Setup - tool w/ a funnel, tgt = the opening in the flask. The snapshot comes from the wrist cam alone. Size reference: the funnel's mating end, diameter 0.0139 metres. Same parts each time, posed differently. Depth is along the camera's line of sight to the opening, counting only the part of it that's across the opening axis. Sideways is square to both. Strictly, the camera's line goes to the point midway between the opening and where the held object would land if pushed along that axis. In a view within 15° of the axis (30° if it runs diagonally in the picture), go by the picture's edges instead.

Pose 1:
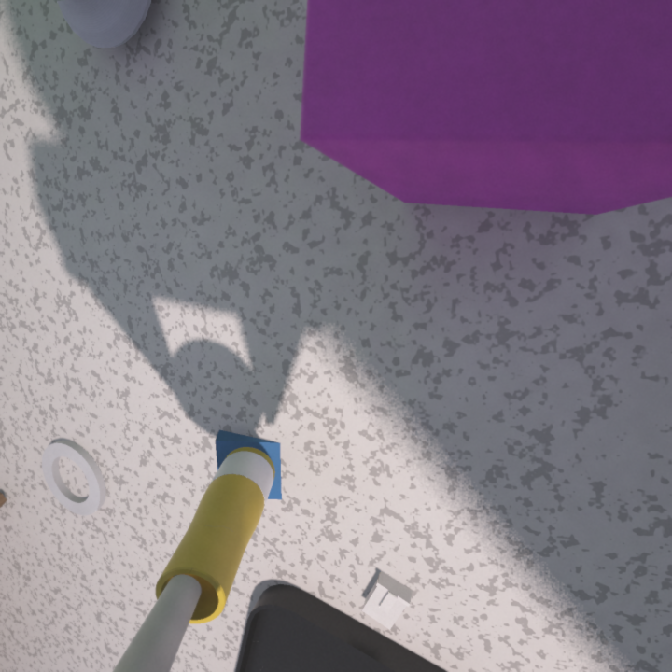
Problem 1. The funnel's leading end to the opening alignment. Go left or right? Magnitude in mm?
Right, 2.8 mm
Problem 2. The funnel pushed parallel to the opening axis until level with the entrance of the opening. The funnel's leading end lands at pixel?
(186, 585)

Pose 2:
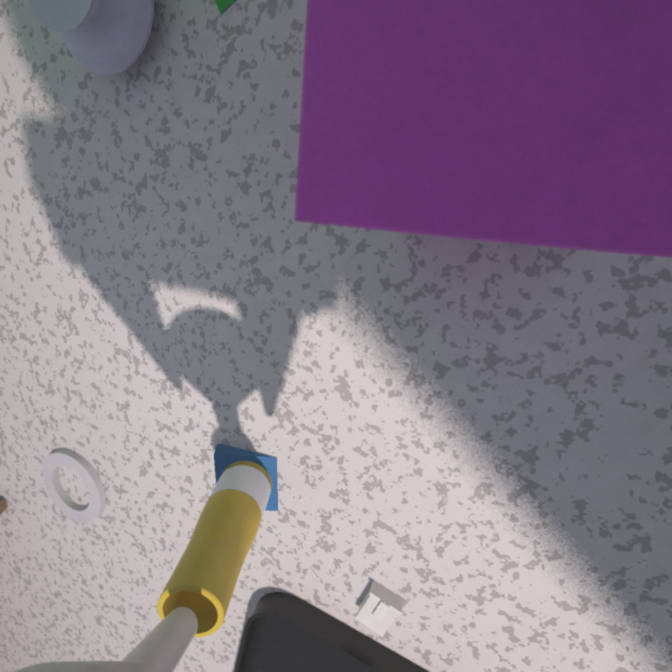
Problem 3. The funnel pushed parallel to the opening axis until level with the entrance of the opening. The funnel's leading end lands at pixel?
(190, 604)

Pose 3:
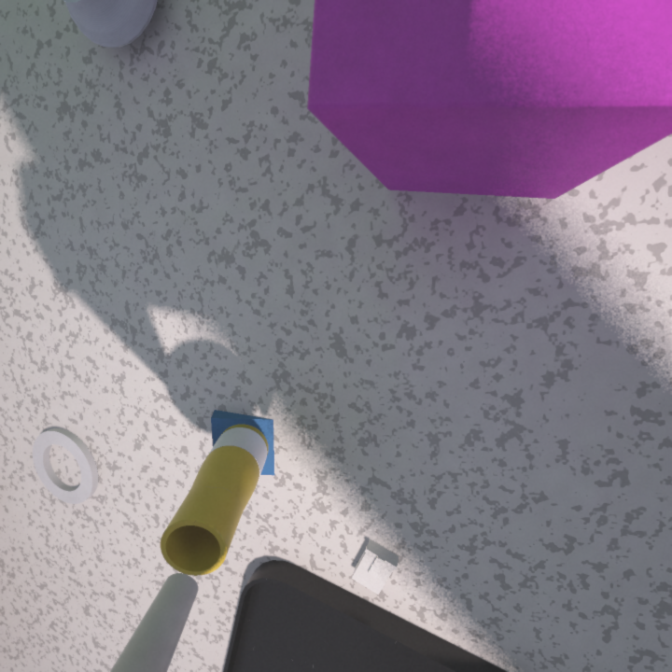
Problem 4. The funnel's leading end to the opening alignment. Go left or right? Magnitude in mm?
Left, 2.1 mm
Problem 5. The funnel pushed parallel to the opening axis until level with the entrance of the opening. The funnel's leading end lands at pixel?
(195, 557)

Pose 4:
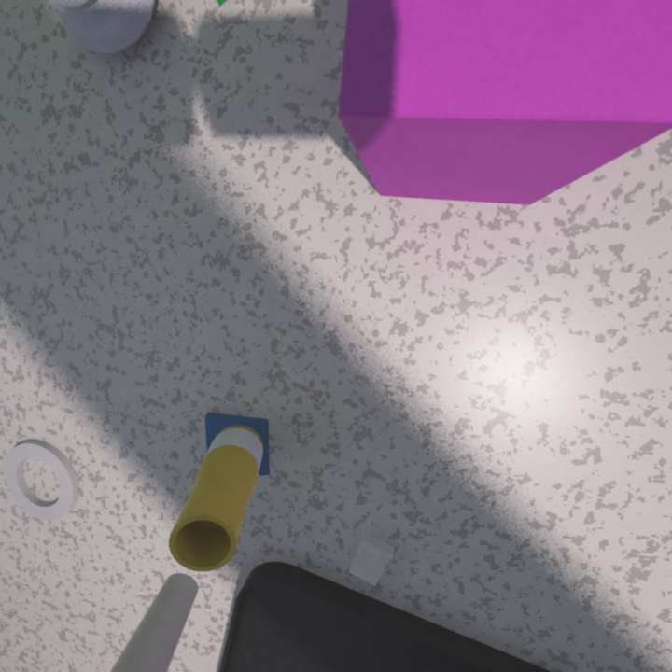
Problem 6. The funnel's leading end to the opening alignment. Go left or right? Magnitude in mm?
Right, 1.6 mm
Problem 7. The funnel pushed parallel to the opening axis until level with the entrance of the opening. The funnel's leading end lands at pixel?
(193, 556)

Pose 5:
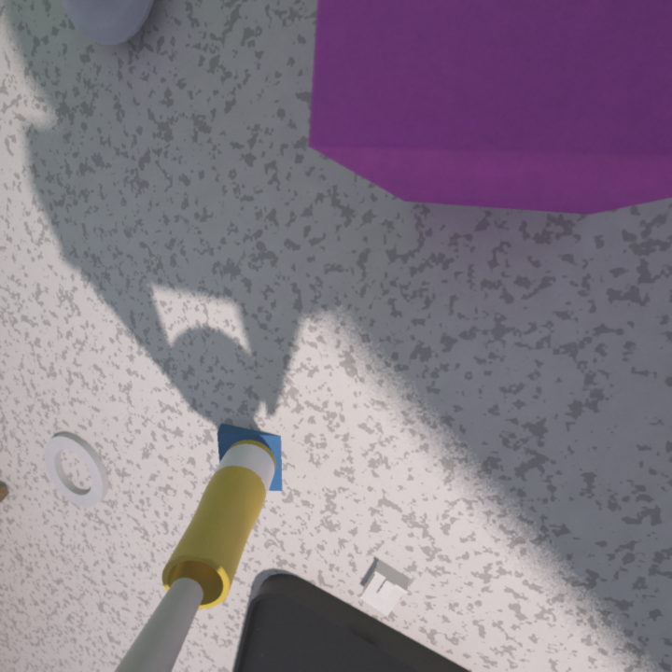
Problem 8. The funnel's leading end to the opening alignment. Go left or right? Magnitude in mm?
Right, 1.3 mm
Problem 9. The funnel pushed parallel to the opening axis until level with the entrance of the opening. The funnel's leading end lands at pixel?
(194, 576)

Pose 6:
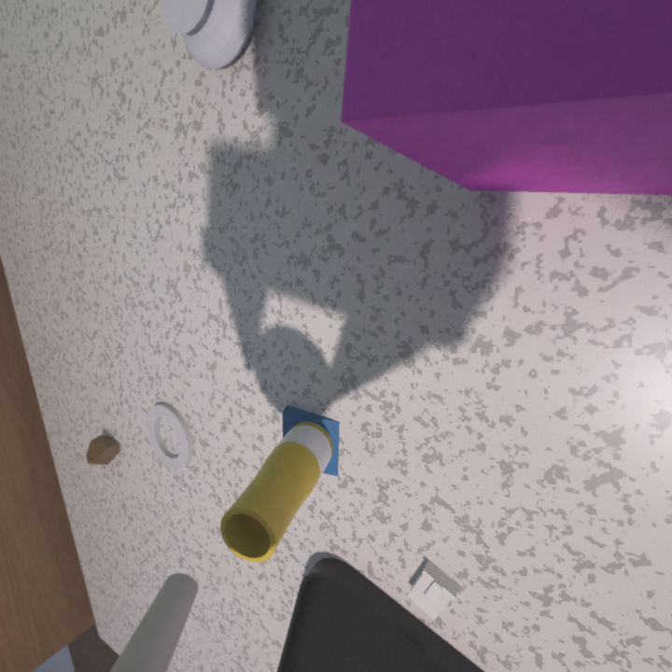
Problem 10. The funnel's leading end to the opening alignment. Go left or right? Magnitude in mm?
Right, 8.0 mm
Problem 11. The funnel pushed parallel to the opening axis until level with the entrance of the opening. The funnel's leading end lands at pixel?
(224, 531)

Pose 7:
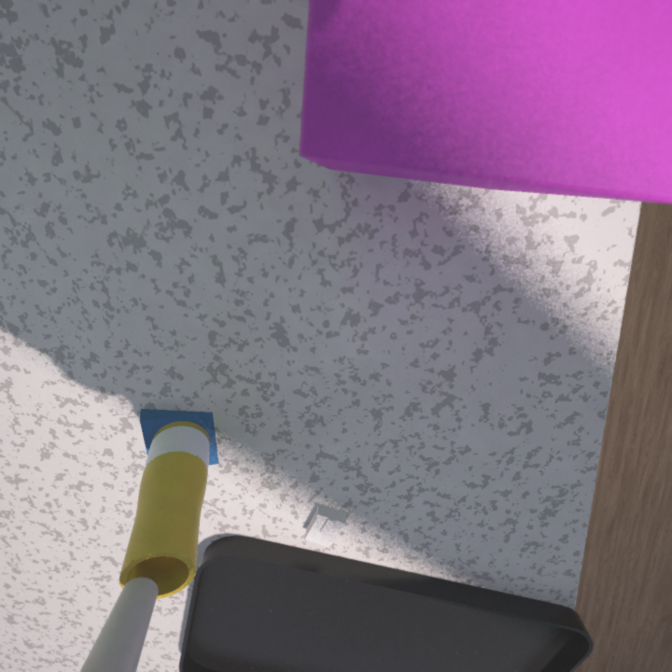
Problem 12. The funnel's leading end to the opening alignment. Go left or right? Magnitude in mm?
Right, 4.6 mm
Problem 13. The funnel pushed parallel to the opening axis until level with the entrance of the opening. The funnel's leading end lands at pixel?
(143, 579)
